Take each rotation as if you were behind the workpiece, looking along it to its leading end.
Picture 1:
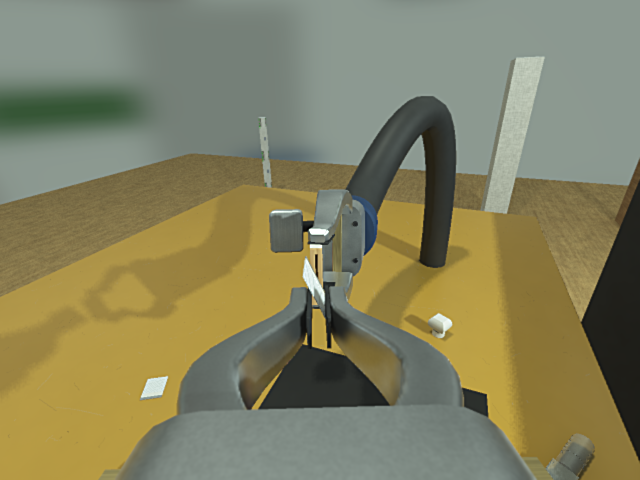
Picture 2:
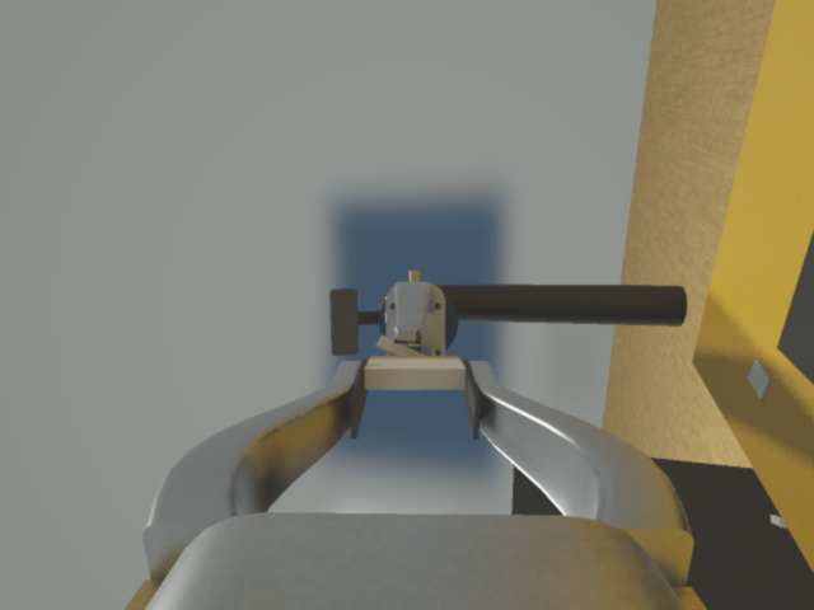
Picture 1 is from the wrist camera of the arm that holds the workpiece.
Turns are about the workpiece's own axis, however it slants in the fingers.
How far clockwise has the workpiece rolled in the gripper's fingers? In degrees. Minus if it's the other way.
-25

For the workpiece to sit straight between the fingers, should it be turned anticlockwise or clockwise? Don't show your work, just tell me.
Clockwise
